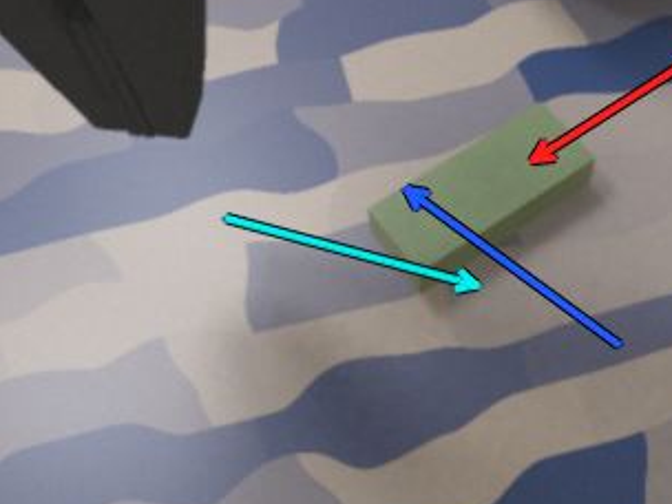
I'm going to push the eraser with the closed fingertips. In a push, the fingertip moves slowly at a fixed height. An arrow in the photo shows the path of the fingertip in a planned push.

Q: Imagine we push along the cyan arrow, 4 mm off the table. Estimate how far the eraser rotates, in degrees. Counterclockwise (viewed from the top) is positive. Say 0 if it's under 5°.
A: 33
